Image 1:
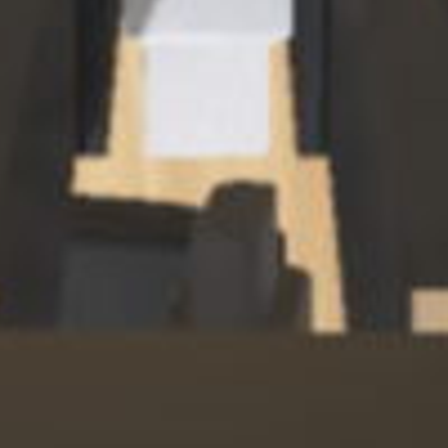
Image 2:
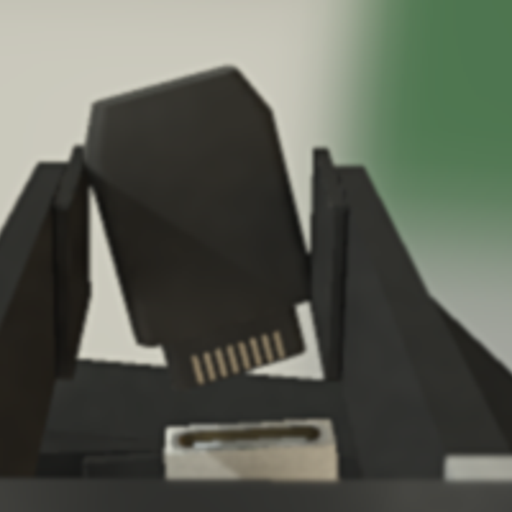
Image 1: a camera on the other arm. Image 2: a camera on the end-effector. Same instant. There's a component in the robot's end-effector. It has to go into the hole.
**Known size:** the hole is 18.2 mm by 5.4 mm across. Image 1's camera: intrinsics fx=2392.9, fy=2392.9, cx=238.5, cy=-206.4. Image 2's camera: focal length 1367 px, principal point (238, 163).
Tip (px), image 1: (235, 206)
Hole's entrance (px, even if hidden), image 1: (200, 97)
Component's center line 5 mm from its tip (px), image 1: (236, 273)
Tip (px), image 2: (239, 367)
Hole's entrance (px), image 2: (249, 436)
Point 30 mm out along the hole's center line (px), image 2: (237, 207)
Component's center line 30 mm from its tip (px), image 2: (179, 143)
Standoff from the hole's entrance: 8.3 mm
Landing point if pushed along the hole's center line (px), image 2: (242, 429)
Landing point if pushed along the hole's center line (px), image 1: (236, 101)
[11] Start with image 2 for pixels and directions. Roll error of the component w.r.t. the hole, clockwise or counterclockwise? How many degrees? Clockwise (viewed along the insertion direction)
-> Counterclockwise, 9 degrees
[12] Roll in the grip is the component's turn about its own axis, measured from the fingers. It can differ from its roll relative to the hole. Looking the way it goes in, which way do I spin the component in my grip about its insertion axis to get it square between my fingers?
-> Clockwise
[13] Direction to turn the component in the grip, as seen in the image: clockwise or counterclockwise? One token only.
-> clockwise
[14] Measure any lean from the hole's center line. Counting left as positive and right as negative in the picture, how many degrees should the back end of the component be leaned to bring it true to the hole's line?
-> -11°
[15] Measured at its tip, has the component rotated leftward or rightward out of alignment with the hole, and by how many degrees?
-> Rightward, 11°
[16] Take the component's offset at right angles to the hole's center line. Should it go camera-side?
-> Yes.
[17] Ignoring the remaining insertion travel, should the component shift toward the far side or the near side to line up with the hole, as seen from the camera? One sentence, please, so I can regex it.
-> It should shift toward the near side.
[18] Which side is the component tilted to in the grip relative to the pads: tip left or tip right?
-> Right
